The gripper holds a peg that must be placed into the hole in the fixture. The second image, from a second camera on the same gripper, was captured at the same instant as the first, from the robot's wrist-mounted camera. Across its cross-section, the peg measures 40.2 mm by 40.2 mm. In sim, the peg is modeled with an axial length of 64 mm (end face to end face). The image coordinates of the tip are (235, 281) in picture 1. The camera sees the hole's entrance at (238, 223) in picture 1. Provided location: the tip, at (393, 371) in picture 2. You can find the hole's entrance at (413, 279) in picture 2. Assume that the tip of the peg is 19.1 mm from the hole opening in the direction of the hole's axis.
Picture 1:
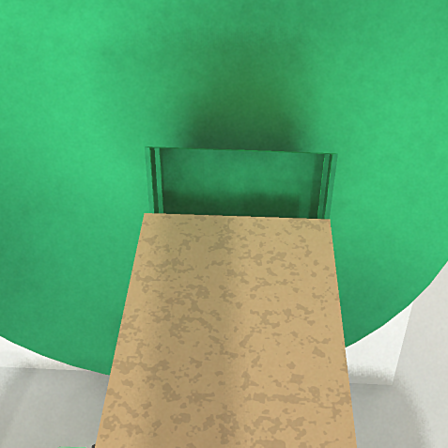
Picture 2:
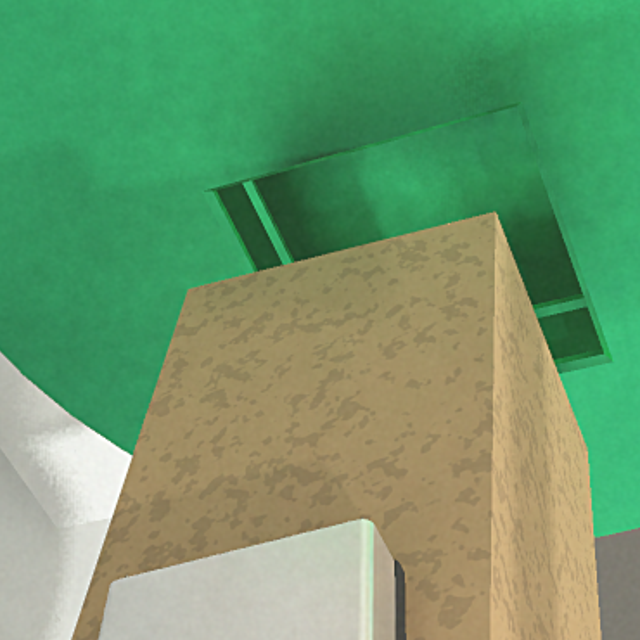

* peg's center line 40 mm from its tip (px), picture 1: (228, 434)
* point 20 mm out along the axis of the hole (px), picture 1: (235, 279)
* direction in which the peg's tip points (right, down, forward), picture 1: [0.04, -0.62, 0.78]
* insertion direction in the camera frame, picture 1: [0.05, -0.61, 0.79]
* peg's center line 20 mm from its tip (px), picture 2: (380, 488)
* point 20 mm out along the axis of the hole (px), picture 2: (405, 374)
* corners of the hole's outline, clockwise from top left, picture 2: (211, 195), (516, 110), (604, 358), (328, 419)
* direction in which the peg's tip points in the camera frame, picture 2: [0.09, -0.56, 0.82]
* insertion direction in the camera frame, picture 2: [0.09, -0.55, 0.83]
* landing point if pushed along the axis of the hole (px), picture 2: (402, 281)
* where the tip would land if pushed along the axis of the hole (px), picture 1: (238, 228)

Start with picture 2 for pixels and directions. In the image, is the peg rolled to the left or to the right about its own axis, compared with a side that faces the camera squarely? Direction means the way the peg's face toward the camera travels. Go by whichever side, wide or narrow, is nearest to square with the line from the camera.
left

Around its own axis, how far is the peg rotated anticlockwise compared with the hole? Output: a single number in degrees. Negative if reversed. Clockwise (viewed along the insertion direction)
0

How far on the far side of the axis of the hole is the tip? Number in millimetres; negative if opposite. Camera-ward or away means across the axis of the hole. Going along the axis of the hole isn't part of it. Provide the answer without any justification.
+0.6
